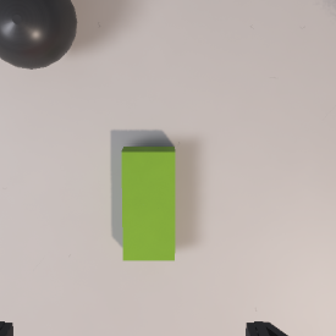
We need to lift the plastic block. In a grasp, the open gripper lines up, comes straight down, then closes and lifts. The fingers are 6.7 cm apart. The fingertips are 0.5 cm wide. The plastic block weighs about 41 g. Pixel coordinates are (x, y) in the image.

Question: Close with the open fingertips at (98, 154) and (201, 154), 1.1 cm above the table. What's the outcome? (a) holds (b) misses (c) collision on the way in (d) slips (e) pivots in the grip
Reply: a
